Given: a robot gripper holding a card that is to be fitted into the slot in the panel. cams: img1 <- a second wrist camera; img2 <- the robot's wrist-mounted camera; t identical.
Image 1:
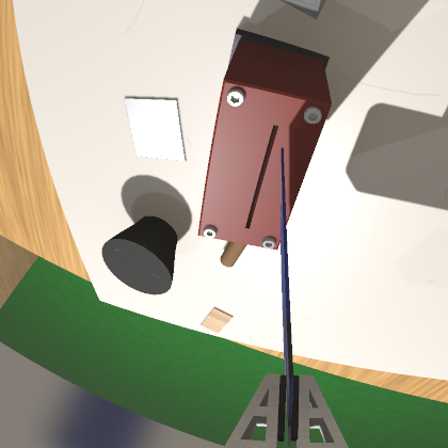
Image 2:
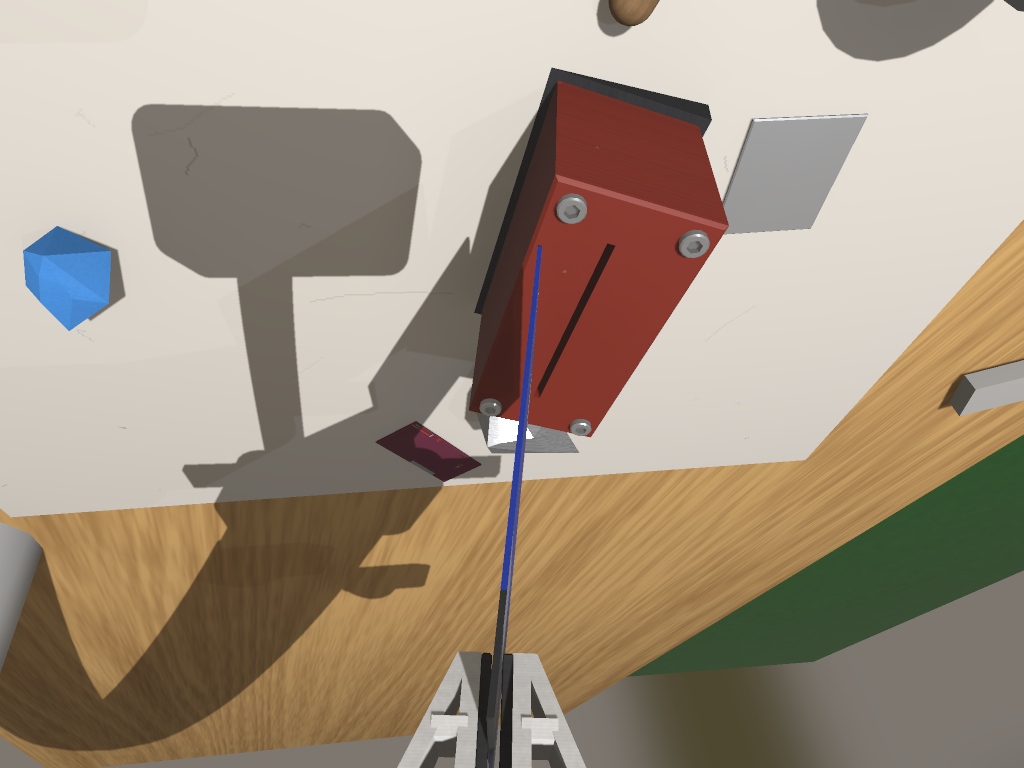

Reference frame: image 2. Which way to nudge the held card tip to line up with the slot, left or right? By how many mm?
right, 8.7 mm
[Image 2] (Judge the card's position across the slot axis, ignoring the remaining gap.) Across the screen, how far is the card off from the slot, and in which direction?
8.7 mm to the left
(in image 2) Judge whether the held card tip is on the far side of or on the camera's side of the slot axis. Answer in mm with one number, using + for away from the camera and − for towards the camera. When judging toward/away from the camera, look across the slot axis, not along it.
-5.8
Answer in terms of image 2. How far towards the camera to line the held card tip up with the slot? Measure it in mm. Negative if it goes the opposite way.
-5.8
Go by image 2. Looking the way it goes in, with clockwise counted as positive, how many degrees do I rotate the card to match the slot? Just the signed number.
+14
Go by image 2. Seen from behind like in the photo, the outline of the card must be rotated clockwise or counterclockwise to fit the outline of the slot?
clockwise
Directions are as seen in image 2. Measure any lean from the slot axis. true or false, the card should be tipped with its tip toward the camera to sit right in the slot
false
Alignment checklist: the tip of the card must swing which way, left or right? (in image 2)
left
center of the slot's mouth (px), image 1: (259, 182)
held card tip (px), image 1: (281, 205)
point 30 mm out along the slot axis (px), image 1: (254, 236)
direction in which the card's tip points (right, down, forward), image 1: [-0.06, -0.66, 0.75]
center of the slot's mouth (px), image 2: (568, 331)
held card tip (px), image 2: (533, 336)
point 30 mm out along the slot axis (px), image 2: (569, 425)
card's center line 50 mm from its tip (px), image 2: (513, 531)
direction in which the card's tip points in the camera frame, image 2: [0.09, -0.78, 0.62]
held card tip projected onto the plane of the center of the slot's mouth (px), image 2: (534, 313)
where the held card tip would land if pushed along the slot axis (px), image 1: (282, 192)
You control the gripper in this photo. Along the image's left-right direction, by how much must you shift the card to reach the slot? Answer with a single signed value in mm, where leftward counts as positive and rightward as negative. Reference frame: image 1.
+9.4 mm
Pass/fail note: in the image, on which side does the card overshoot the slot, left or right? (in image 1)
Right
